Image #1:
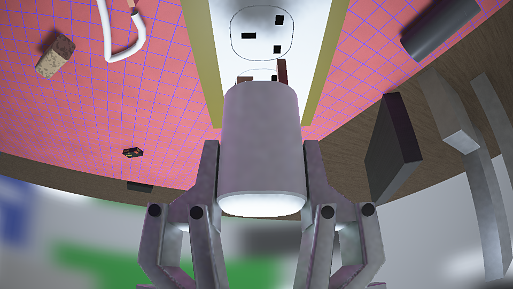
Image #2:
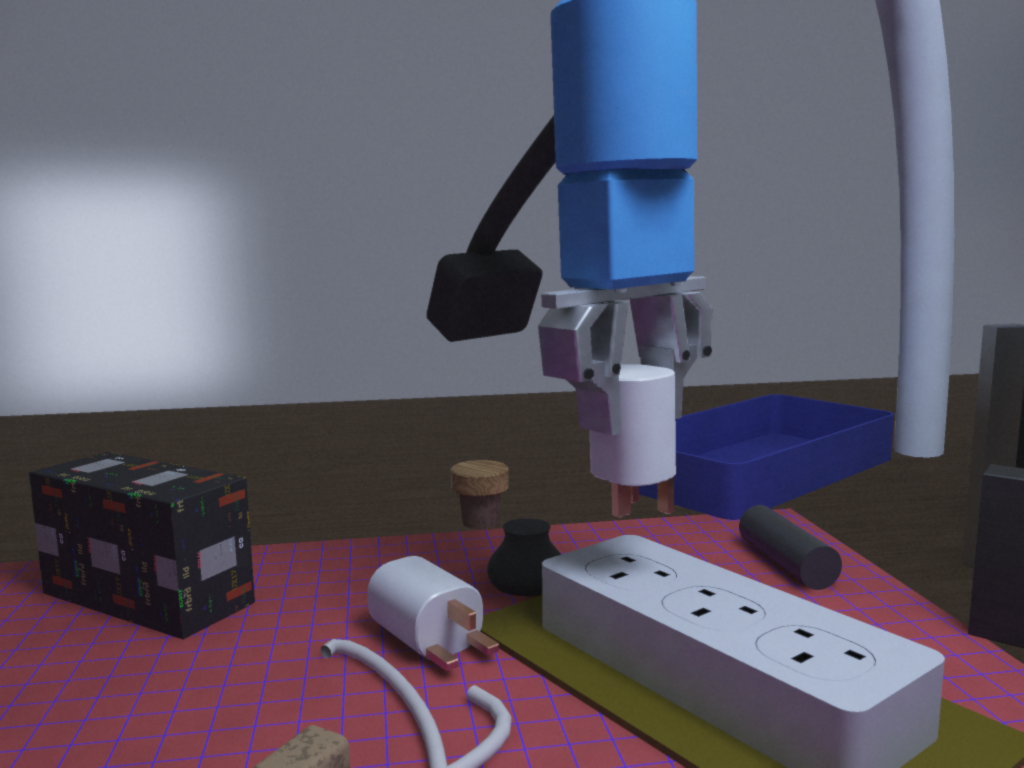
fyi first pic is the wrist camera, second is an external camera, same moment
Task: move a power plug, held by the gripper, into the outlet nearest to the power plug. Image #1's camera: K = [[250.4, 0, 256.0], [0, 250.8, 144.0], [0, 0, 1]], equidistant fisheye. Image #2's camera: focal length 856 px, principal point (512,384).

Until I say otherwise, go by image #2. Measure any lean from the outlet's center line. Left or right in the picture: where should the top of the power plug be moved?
Right
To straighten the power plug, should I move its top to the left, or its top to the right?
Top to the right
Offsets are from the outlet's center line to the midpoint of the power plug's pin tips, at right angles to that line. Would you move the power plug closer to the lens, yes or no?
No
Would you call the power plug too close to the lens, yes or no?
Yes
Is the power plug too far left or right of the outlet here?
right
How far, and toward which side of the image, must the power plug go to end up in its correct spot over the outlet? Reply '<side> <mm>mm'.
left 1mm
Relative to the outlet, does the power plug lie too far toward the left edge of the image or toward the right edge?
It lies too far toward the right edge.
